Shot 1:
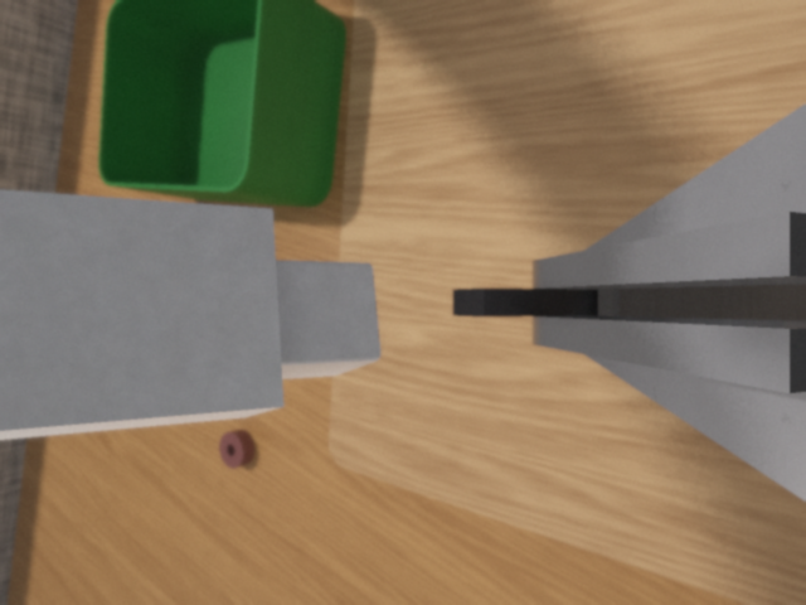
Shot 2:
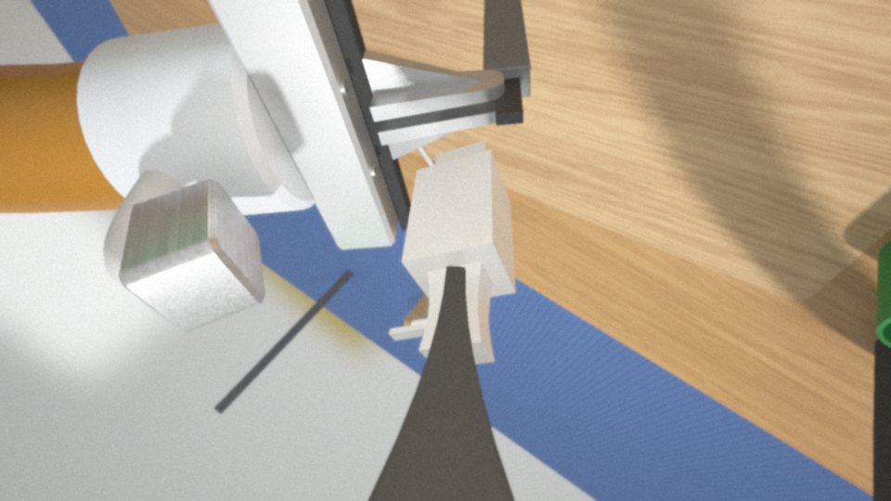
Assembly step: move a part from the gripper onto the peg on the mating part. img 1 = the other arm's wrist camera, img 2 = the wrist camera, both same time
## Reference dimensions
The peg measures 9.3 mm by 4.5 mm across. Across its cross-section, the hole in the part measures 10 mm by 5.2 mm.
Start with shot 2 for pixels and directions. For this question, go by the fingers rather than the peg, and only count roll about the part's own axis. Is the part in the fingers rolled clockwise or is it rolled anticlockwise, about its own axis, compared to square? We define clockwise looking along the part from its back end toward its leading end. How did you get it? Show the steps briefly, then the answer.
Across its leading end, its midline runs from (441, 168) to (491, 154)
Square in the fingers, that would run from (439, 160) to (492, 162)
So it's rolled about 23° anticlockwise
Answer: anticlockwise

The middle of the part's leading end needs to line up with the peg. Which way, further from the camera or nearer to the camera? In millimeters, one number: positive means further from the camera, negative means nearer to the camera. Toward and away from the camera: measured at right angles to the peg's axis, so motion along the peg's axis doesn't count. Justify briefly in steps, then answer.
Shot 2: leading end at (466, 161), peg at (509, 118)
Shot 1: leading end at (353, 323), peg at (467, 302)
Let g be the gap along the axis, d the offset away from shot 2's camera, and s the offset to the right in shot 2
s ≈ -13.7 mm
In shot 2 it looks 10.7 mm out along the axis: 0.53 g + 0.84 d + 0.08 s = 10.7
In shot 1 it looks 13.4 mm out along the axis: 0.84 g - 0.04 d + 0.54 s = 13.4
Solving: g = 24.7 mm, d = -1.5 mm
Answer: +1.5

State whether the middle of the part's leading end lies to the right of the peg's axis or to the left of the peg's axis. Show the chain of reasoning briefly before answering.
Leading end at (466, 161), peg at (509, 118)
Gap along the axis ≈ 24.7 mm
Pushed straight on, it lands at (468, 115)
Its miss has a component of 41.0 px to the left
Scale that way ≈ 2.99 px/mm
Offset = 41.0 / 2.99 = 13.7 mm
Answer: left

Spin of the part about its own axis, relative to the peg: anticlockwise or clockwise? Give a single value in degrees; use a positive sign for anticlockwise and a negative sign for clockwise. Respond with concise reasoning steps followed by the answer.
Across its leading end, its midline runs from (441, 168) to (491, 154)
Matched to the peg, that would run from (440, 163) to (492, 159)
So it's rolled about 13° anticlockwise
Answer: +13

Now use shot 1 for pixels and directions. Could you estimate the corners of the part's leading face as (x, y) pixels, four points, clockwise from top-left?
(329, 295), (373, 260), (382, 359), (336, 376)

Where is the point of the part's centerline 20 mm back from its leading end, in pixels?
(168, 327)

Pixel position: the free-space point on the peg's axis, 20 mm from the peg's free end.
(349, 302)

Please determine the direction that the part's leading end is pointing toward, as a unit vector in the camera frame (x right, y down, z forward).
[0.90, 0.00, 0.43]

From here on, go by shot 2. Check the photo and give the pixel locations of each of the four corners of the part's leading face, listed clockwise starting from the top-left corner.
(435, 154), (485, 139), (496, 168), (448, 181)

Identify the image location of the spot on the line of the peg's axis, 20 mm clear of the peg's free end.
(511, 155)

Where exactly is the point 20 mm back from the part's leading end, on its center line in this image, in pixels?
(463, 208)

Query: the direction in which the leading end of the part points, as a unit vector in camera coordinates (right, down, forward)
[0.04, -0.76, 0.65]

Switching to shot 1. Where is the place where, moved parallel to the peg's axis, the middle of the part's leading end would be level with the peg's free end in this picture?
(521, 320)
